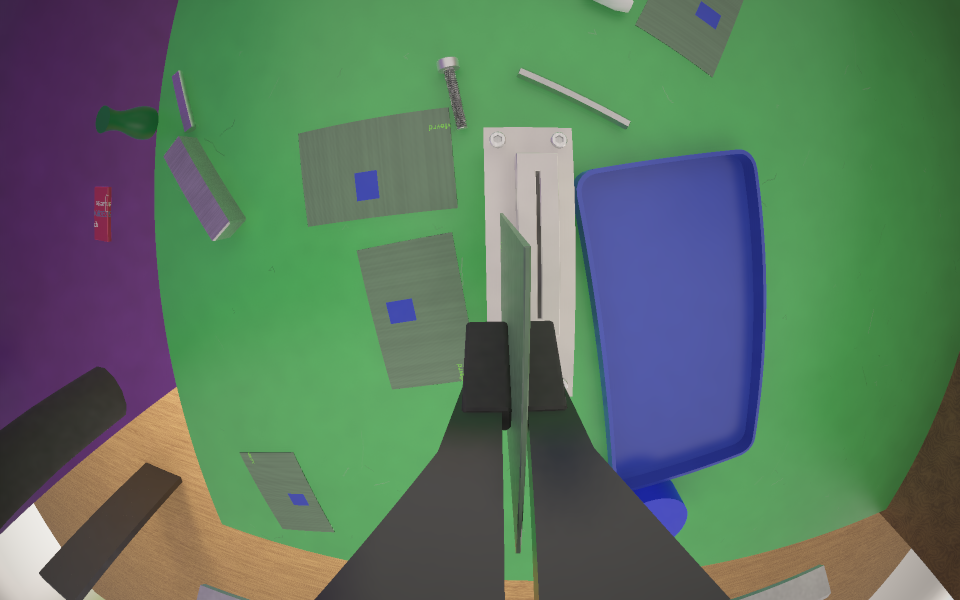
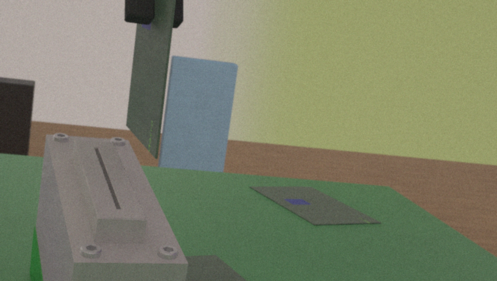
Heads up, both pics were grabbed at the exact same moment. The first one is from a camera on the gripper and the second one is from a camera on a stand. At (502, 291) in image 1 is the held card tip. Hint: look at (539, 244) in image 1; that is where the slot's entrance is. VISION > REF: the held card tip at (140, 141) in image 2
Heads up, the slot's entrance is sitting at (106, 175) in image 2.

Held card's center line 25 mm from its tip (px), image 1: (505, 312)
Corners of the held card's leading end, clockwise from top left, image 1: (500, 217), (502, 217), (503, 359), (501, 359)
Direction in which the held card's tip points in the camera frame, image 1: [0.02, -0.26, 0.96]
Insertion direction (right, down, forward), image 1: [0.03, -0.13, 0.99]
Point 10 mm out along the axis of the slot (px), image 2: (110, 149)
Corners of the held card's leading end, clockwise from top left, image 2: (126, 126), (128, 126), (156, 158), (154, 158)
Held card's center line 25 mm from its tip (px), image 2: (147, 75)
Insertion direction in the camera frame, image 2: [-0.19, 0.93, 0.31]
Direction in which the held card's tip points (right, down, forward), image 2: [-0.13, 0.97, 0.19]
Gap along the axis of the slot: 7.9 mm
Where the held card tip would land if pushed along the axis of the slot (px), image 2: (137, 160)
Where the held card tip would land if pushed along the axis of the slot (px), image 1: (501, 289)

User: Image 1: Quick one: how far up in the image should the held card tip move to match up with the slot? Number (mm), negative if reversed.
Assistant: 16.3

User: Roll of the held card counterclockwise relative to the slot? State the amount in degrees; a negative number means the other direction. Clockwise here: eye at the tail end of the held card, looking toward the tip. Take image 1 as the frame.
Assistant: 0

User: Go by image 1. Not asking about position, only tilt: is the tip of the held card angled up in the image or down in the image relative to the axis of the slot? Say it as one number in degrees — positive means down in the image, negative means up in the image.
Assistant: -8

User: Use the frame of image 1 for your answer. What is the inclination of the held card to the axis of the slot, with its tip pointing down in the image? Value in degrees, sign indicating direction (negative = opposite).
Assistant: -8

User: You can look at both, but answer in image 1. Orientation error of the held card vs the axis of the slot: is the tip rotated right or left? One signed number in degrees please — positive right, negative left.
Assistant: -1

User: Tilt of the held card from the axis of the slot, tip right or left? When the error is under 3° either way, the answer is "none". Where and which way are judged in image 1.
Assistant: none

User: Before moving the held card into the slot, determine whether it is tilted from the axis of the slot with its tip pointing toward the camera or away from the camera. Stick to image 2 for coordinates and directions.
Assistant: Toward

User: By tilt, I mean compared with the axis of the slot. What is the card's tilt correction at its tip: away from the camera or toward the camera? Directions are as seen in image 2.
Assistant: The tip needs 7° away from the camera.

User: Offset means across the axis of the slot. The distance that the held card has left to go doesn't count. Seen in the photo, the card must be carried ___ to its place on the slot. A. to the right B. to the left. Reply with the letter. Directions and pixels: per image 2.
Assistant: B

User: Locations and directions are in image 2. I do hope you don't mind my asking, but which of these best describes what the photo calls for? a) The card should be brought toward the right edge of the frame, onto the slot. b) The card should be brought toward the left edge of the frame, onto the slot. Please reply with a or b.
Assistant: b
